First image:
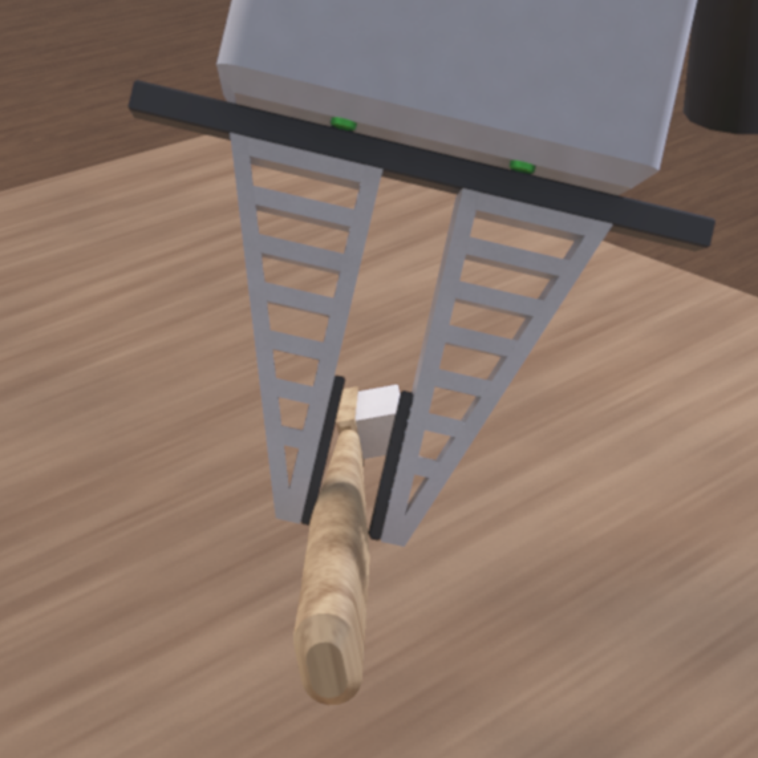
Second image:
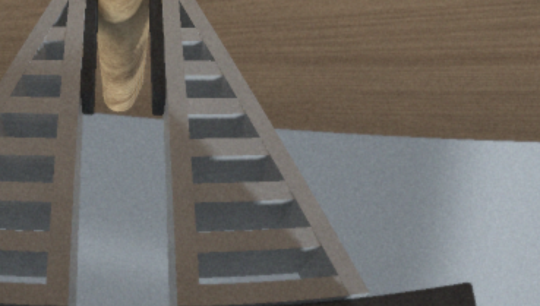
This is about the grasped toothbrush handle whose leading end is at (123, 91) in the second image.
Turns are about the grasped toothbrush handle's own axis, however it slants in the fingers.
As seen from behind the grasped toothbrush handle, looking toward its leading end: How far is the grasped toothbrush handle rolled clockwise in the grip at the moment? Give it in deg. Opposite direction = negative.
24
